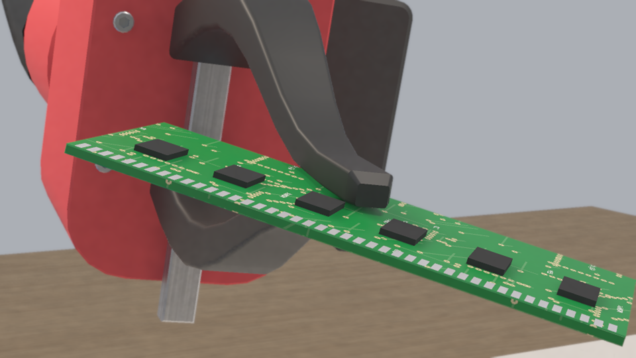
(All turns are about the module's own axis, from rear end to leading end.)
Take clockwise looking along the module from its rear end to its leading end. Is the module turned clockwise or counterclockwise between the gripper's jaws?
Counterclockwise

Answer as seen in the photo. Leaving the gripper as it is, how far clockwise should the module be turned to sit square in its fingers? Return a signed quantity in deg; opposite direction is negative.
-7

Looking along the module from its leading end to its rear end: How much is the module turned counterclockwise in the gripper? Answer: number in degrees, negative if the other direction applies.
-7
